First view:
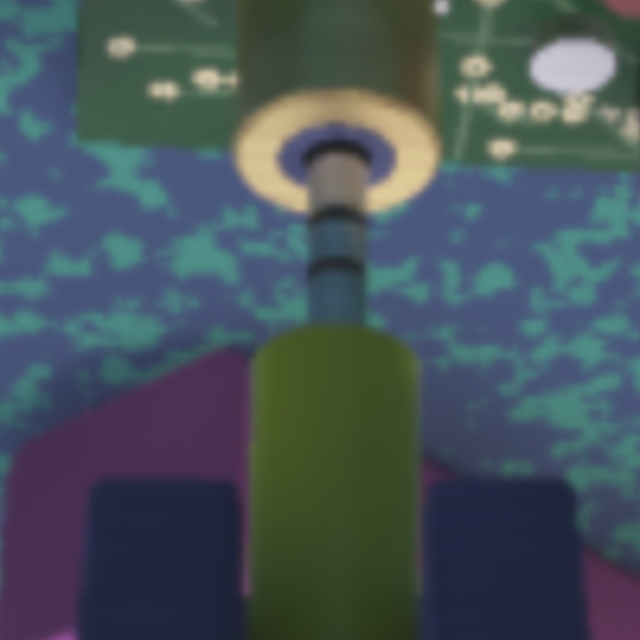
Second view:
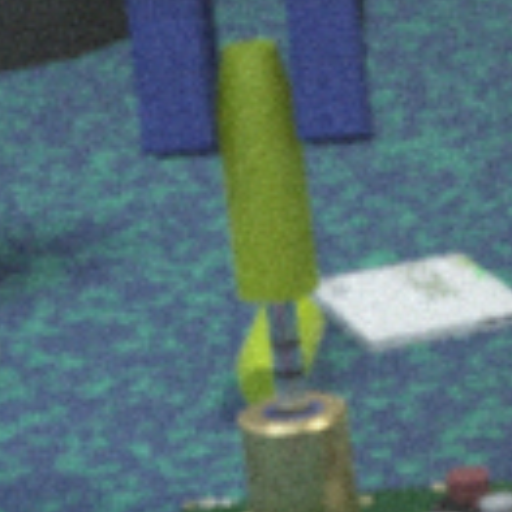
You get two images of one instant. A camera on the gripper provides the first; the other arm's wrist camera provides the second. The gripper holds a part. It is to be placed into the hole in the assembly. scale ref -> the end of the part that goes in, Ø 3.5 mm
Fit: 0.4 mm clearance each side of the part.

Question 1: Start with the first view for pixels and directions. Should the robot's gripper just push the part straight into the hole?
Yes. It's lined up and straight, so guide it straight in.
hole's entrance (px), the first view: (337, 159)
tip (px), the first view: (338, 164)
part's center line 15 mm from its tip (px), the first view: (335, 381)
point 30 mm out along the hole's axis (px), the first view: (335, 619)
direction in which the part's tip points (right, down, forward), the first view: [0.01, -0.76, 0.65]
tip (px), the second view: (293, 409)
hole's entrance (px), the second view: (293, 410)
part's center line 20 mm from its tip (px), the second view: (272, 239)
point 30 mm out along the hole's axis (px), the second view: (263, 152)
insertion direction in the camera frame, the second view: [0.07, 0.95, 0.29]
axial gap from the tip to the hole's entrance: 0.2 mm
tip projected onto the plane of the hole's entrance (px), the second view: (293, 411)
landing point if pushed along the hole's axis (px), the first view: (338, 162)
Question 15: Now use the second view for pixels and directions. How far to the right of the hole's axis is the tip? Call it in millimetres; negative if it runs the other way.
0.0
